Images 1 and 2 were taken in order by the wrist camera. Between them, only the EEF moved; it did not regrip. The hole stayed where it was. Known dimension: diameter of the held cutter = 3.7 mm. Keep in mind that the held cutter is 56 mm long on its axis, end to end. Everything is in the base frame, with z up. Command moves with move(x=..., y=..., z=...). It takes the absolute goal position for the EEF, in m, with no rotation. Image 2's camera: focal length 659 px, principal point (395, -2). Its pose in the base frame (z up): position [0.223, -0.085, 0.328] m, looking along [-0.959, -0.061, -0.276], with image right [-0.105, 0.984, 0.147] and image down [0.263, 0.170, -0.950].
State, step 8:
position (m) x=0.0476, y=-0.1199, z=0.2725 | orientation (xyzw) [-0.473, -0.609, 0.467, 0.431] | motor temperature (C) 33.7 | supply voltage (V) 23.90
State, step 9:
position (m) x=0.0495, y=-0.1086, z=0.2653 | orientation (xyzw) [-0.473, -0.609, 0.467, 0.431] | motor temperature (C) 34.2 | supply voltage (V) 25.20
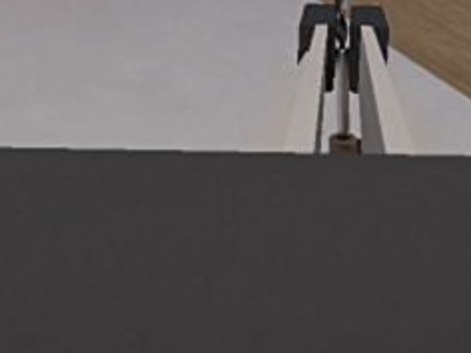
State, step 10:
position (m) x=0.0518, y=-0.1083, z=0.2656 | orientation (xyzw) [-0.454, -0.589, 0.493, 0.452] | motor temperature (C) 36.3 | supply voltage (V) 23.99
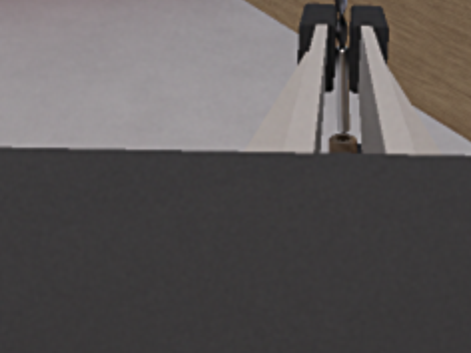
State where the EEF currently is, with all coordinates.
x=0.0518, y=-0.1083, z=0.2656

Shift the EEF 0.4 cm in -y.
move(x=0.0518, y=-0.1123, z=0.2656)
